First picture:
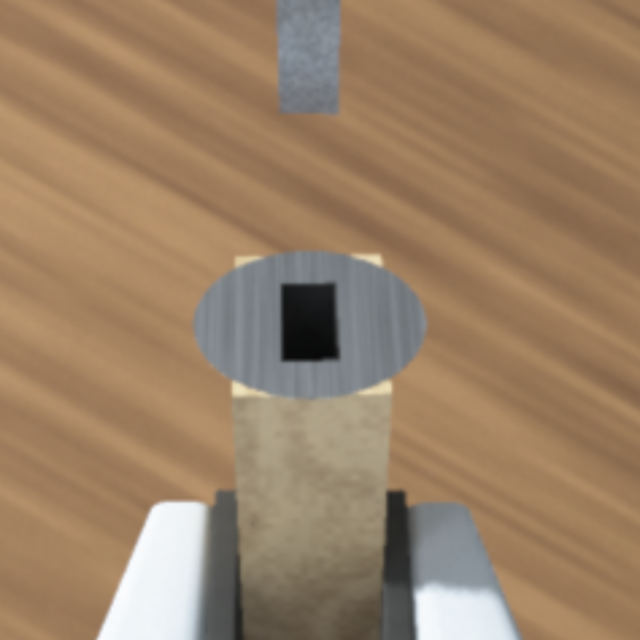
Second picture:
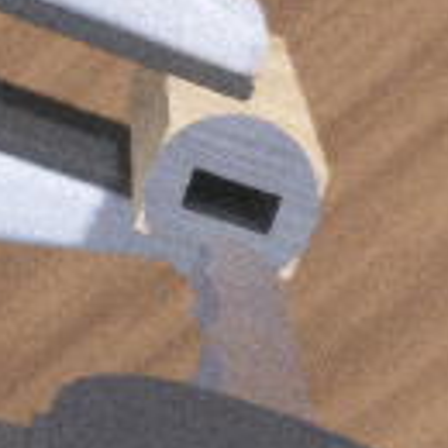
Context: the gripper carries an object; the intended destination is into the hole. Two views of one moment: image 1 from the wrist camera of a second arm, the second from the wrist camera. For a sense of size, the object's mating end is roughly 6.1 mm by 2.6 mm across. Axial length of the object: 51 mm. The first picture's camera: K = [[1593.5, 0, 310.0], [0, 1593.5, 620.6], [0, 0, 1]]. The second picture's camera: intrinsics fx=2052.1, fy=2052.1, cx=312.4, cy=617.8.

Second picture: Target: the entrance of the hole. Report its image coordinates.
(231,201)

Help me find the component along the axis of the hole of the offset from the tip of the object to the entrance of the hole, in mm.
13 mm

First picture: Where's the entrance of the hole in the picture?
(309,321)

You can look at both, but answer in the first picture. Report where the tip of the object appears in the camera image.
(309,102)

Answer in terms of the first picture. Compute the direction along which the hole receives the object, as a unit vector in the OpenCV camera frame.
[0.00, 0.66, 0.75]

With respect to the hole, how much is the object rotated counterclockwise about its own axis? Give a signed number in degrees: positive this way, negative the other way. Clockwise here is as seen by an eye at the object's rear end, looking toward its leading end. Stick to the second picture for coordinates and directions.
-2

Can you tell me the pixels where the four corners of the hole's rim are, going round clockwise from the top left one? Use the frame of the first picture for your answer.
(280,284), (336,283), (340,361), (281,362)

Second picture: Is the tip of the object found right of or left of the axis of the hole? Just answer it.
Left

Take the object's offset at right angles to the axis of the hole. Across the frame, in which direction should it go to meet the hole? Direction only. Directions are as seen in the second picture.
right

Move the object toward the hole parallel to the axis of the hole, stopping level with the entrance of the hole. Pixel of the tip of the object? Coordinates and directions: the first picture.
(309,339)

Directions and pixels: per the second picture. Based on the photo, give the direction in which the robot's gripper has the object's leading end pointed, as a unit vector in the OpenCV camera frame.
[-0.09, -0.47, 0.88]

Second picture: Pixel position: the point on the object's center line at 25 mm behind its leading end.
(246,407)

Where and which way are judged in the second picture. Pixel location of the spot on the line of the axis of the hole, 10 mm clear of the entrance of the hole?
(239,246)

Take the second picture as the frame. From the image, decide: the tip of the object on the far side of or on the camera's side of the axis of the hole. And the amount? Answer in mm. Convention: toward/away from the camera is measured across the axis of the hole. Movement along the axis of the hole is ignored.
Camera's side, 1 mm

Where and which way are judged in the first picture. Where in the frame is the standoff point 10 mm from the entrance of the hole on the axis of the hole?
(309,152)

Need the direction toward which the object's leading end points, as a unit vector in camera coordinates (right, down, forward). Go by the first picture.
[0.00, 0.66, 0.75]

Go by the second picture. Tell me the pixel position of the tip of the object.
(221,256)

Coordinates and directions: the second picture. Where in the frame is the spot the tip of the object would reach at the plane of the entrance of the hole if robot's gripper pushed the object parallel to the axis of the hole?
(212,194)
